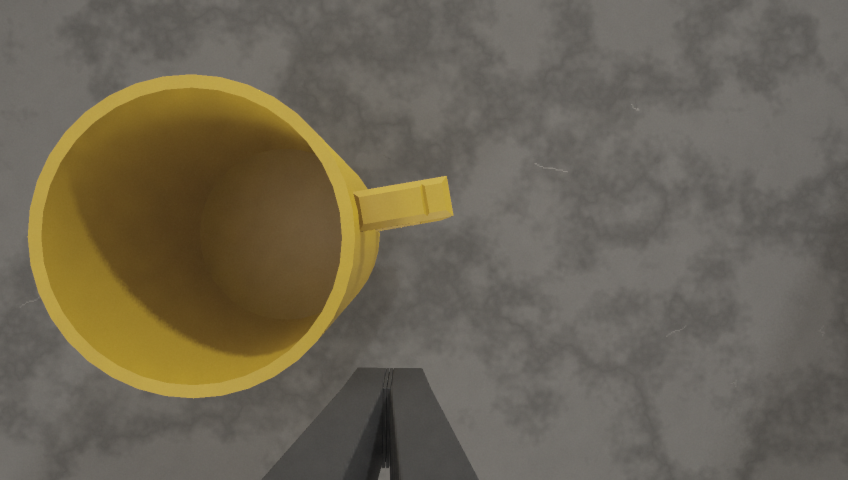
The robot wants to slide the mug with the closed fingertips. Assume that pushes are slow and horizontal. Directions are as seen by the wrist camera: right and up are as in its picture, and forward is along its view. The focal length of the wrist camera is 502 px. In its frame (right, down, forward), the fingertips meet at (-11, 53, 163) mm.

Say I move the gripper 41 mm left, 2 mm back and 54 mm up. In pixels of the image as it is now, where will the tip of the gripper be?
(261, 237)

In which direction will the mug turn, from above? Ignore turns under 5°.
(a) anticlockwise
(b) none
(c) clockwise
b

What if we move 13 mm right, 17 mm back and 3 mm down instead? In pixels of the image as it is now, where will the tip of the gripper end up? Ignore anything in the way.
(431, 434)

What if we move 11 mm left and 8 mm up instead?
(355, 379)

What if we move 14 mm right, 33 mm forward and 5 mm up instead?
(431, 362)

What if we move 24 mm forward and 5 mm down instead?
(393, 394)
